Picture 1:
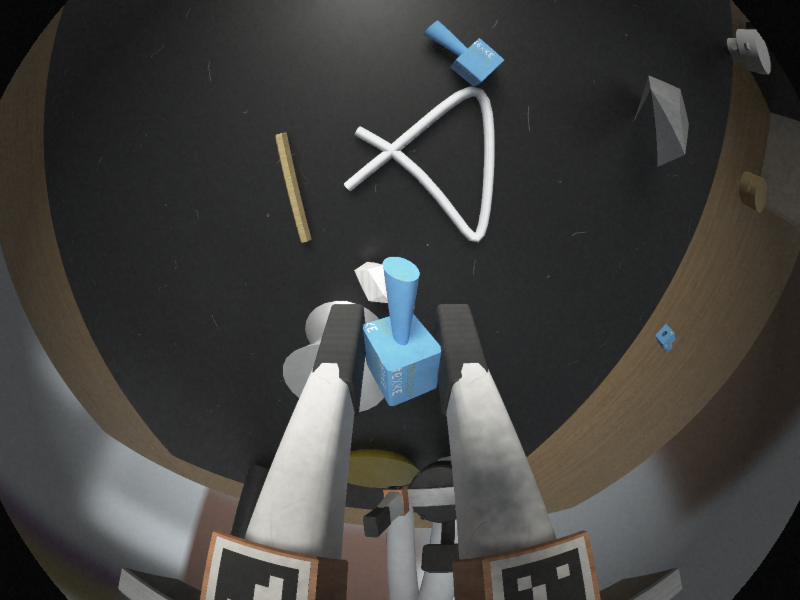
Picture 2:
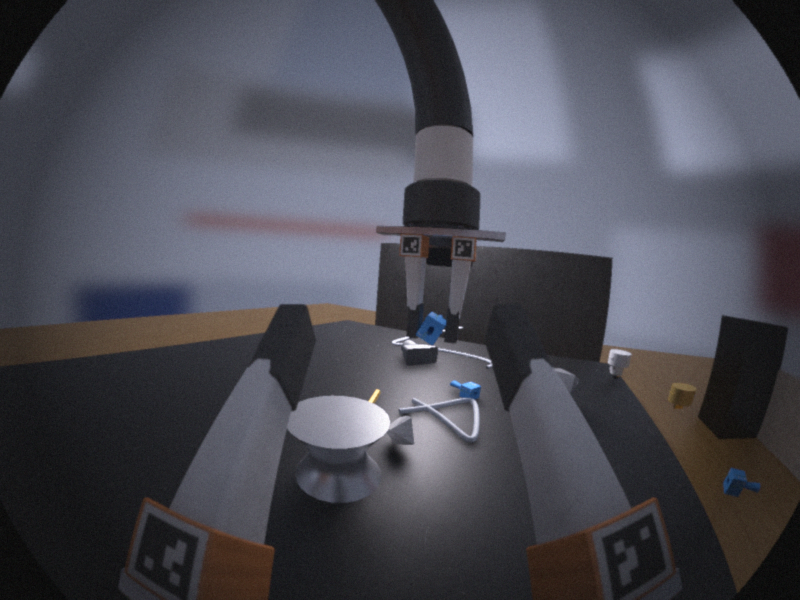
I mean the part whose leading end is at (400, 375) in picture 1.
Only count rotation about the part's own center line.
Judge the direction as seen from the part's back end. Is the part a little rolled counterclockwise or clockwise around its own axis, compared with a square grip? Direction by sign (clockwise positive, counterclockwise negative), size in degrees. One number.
-26
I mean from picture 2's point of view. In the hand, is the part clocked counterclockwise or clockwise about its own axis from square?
clockwise
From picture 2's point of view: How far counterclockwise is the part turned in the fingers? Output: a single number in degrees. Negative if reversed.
-26
